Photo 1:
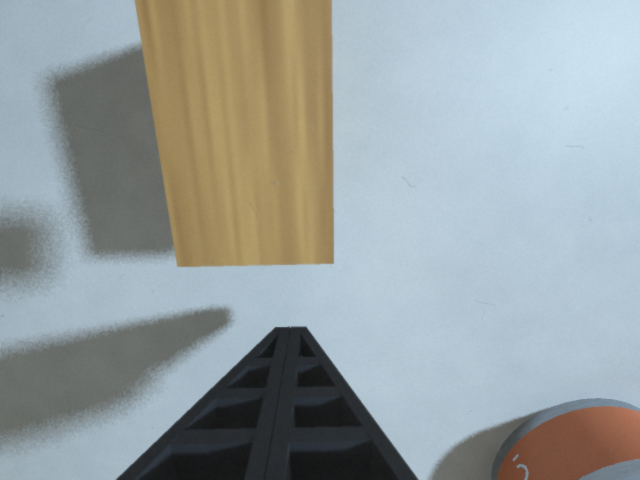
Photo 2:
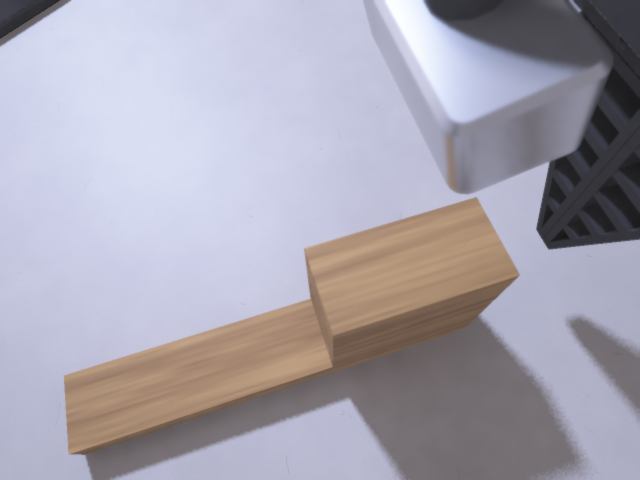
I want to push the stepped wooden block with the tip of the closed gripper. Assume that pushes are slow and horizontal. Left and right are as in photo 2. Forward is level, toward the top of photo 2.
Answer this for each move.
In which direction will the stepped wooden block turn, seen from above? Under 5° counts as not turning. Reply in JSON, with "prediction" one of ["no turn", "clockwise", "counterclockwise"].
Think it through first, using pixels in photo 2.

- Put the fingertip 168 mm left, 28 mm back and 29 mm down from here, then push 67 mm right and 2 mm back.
Center of mass: (345, 315)
Path: (154, 325) to (305, 327)
The line of the push goes through the center of mass.
The fingertip meets that side 71° from head-on, so it slides along it, and the force ends up right of the center of mass.
That turns it counterclockwise.
Answer: {"prediction": "counterclockwise"}
